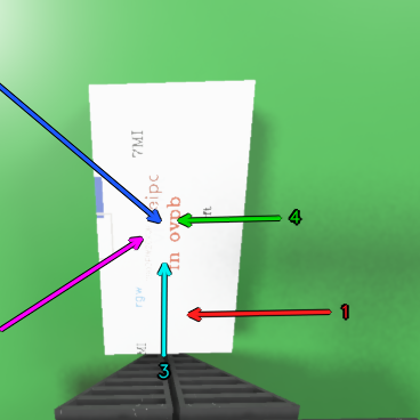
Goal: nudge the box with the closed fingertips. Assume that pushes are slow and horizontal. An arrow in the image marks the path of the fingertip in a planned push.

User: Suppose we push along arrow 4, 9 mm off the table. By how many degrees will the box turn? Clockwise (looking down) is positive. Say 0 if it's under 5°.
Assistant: 0
